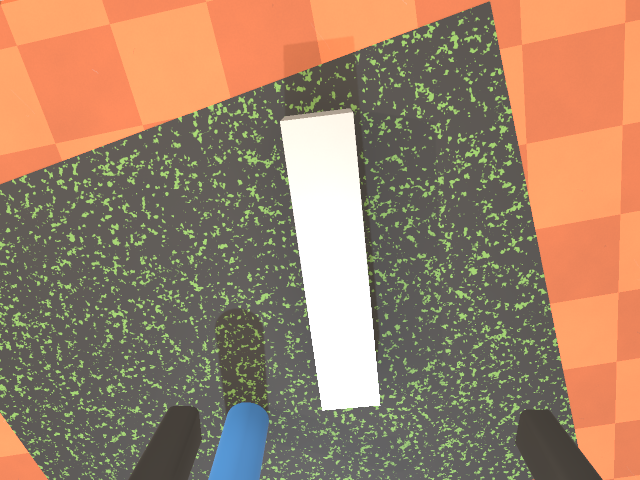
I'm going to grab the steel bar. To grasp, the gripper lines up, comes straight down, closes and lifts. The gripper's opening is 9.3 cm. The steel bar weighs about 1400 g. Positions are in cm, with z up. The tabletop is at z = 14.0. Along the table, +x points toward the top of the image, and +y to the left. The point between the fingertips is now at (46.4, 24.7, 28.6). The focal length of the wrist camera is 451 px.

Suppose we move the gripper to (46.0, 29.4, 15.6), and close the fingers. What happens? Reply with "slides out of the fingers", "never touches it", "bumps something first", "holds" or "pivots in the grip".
bumps something first

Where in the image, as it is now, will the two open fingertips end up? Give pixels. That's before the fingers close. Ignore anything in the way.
(176, 265) and (340, 266)
